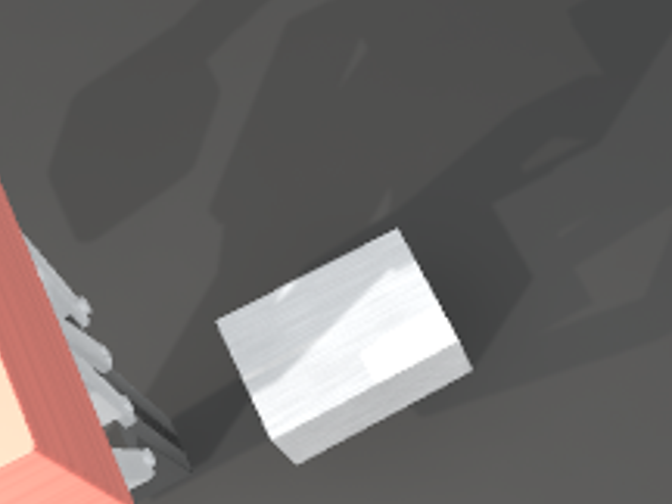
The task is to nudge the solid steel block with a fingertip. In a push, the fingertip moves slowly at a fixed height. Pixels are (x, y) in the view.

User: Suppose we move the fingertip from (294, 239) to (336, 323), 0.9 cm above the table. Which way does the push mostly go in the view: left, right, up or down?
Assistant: down

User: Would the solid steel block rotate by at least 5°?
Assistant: No.
